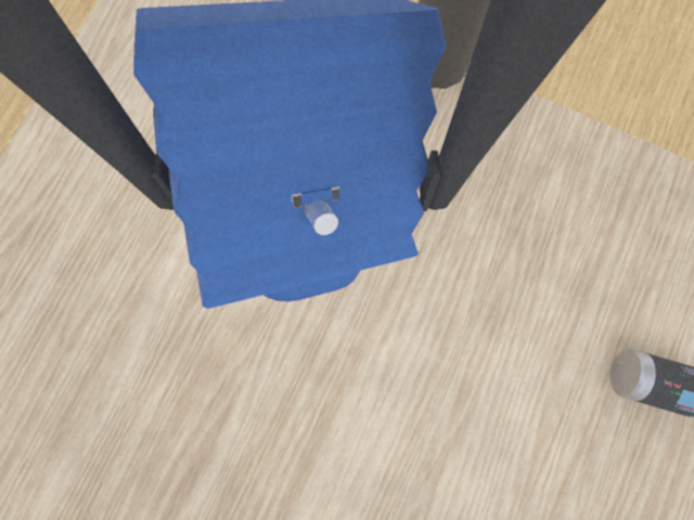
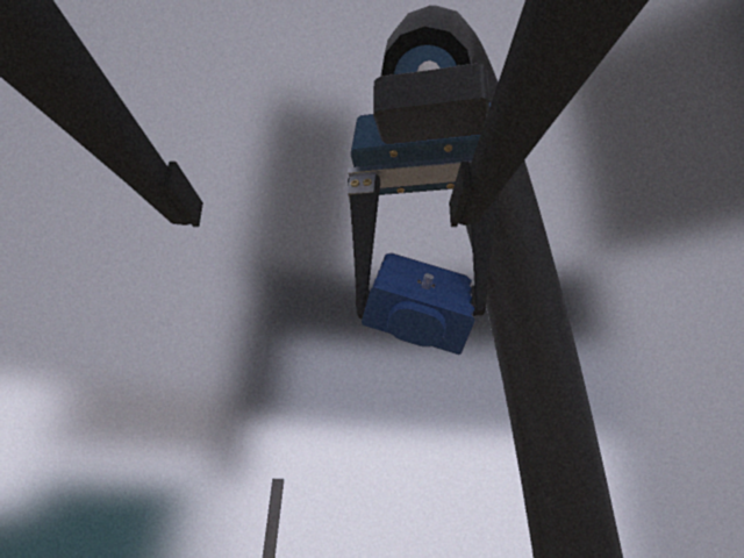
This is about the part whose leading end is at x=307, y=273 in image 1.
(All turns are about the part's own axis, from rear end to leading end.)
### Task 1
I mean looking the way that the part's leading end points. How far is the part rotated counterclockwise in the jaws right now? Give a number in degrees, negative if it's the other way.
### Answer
+21
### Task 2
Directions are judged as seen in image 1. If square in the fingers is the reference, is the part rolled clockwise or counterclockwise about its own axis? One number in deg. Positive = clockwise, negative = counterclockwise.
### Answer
-21
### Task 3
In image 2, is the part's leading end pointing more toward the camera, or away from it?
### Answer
toward
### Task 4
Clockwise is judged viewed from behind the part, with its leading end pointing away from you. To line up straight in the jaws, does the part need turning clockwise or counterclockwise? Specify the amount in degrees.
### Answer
clockwise, 21°
